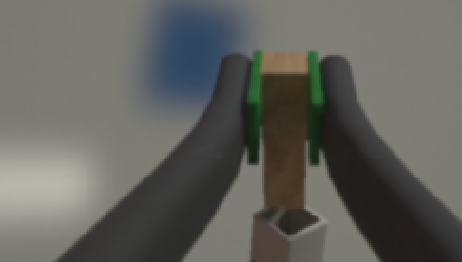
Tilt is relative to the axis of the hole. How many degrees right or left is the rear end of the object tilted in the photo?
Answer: 4° left.
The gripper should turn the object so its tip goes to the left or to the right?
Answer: So the tip goes to the left.
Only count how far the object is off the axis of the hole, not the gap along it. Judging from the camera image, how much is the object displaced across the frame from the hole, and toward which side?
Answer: 1.9 mm toward the left
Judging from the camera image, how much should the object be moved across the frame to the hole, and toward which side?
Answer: 1.9 mm toward the right
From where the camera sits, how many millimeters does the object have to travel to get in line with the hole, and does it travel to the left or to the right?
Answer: 1.9 mm, to the right
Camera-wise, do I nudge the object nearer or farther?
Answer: nearer
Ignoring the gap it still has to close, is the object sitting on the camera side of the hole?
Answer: No
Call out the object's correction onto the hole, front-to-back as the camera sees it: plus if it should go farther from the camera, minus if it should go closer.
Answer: -3.8 mm
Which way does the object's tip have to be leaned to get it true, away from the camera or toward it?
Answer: Toward
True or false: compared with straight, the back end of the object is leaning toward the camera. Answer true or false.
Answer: true
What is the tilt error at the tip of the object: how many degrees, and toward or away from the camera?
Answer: 8° away from the camera
